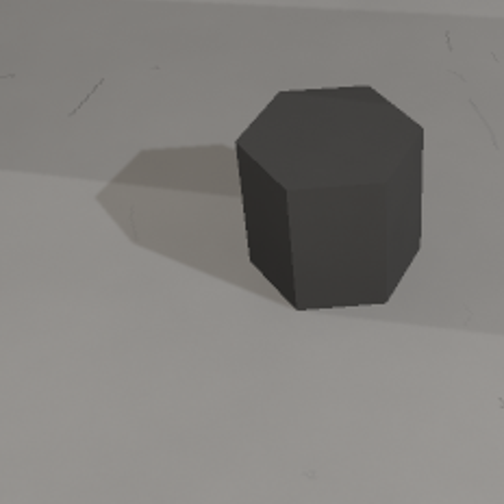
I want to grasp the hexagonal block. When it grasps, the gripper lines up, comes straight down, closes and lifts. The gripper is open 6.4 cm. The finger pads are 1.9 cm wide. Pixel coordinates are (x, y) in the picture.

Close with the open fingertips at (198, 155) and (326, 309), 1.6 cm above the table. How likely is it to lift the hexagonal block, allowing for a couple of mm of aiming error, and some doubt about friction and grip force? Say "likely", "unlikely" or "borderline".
borderline
